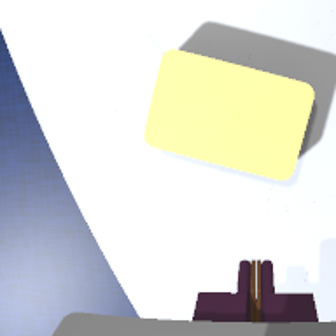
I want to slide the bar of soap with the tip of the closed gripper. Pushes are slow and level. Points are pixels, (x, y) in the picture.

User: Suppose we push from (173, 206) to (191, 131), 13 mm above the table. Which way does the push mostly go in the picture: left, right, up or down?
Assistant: up

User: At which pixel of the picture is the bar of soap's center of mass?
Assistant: (229, 113)

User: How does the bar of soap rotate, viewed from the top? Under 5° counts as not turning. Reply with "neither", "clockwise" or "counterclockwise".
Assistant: clockwise
